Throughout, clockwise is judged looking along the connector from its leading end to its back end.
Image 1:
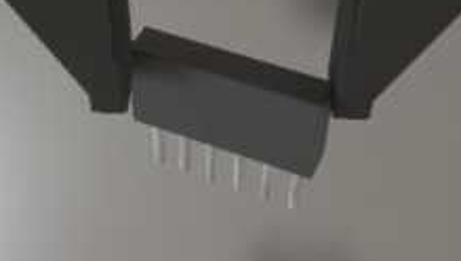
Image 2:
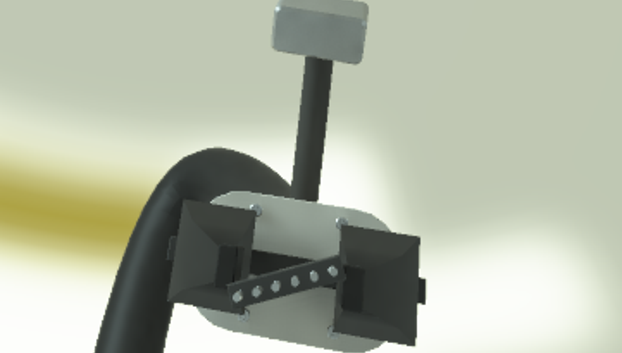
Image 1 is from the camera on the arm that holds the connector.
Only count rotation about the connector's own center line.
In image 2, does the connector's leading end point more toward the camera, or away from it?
Toward
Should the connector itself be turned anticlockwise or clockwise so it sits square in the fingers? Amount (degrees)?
Clockwise, 22.4 degrees
